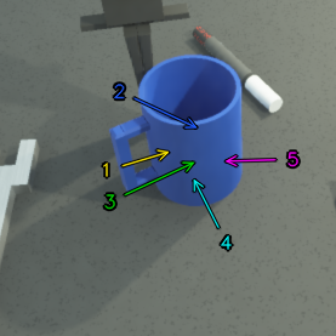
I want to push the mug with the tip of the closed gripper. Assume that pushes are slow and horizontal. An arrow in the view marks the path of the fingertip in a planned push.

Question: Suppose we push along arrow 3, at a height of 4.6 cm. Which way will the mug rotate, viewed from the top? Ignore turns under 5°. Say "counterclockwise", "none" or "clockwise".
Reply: counterclockwise
